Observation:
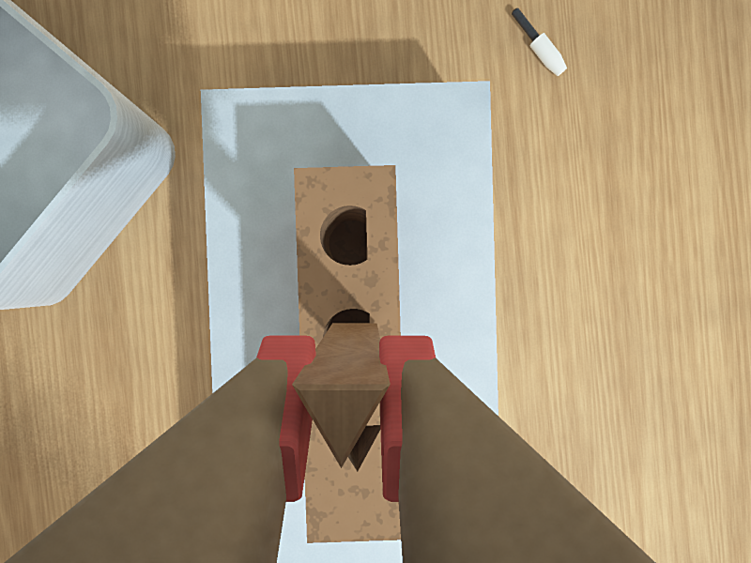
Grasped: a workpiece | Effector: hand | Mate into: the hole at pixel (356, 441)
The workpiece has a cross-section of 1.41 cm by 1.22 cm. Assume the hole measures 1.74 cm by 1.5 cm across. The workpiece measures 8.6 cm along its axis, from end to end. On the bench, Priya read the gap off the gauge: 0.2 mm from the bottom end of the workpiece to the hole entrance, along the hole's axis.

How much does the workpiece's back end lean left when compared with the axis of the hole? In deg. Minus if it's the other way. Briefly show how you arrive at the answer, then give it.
Tip at [354, 335]
50 mm back along its center line: [349, 365]
If it were straight, that would be at [350, 363]
The difference has a component of 1.1 px left
At about 4.61 px/mm, that's 1.1 / 4.61 = 0.2 mm
Its back end leans asin(0.2 / 50) = 0° that way
Answer: 0

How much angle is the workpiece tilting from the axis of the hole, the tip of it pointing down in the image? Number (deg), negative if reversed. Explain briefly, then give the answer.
Tip at [354, 335]
50 mm back along its center line: [349, 365]
If it were straight, that would be at [350, 363]
The difference has a component of 1.7 px down in the image
At about 4.59 px/mm, that's 1.7 / 4.59 = 0.4 mm
Its back end leans asin(0.4 / 50) = 0° that way
Answer: 0

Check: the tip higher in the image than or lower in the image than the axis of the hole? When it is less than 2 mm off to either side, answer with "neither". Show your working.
Tip at [354, 335], hole at [356, 441]
Gap along the axis ≈ 0.2 mm
Pushed straight in, it lands at [354, 335]
Its miss has a component of 105.6 px up in the image
Scale that way ≈ 3.1 px/mm
Offset = 105.6 / 3.1 = 34.1 mm
Answer: higher

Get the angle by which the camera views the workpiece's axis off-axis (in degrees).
7

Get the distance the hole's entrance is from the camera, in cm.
16.4 cm
